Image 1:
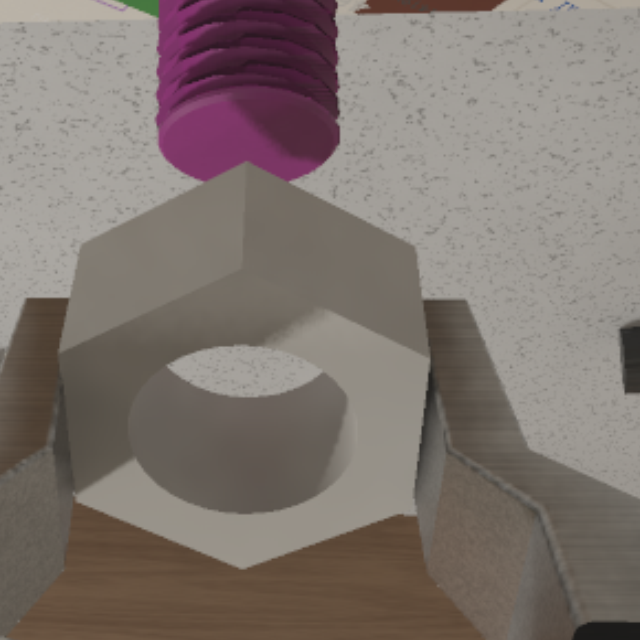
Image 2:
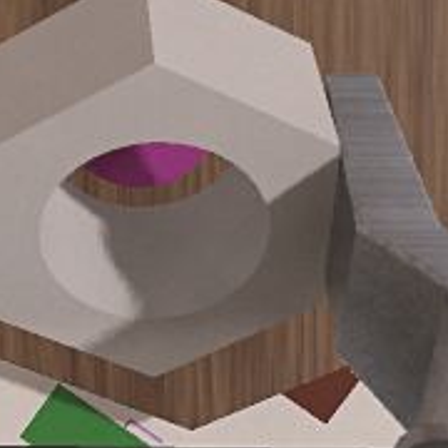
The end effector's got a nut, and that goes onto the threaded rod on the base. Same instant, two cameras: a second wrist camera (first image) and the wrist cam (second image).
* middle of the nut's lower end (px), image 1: (246, 319)
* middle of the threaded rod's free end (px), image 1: (247, 146)
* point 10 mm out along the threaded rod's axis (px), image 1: (248, 231)
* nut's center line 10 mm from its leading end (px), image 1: (244, 384)
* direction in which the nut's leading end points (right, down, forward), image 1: [0.07, -0.66, 0.75]
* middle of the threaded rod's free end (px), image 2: (139, 106)
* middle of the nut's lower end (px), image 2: (144, 126)
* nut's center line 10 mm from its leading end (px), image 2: (150, 187)
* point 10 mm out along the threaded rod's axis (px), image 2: (140, 115)
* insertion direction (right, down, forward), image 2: [0.03, -0.14, 0.99]
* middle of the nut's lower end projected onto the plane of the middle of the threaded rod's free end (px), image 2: (141, 107)
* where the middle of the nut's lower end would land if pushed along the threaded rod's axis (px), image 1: (246, 145)
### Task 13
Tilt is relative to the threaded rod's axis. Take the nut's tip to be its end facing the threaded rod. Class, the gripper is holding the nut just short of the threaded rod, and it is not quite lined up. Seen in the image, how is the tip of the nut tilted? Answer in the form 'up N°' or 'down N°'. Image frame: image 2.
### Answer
up 29°
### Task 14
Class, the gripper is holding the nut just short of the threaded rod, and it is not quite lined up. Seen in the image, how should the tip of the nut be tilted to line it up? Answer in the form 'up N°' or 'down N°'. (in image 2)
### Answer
down 29°
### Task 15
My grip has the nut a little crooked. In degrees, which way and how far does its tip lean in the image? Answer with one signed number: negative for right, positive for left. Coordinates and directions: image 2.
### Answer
2°
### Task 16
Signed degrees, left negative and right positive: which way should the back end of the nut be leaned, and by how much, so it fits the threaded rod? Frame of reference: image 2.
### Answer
-2°
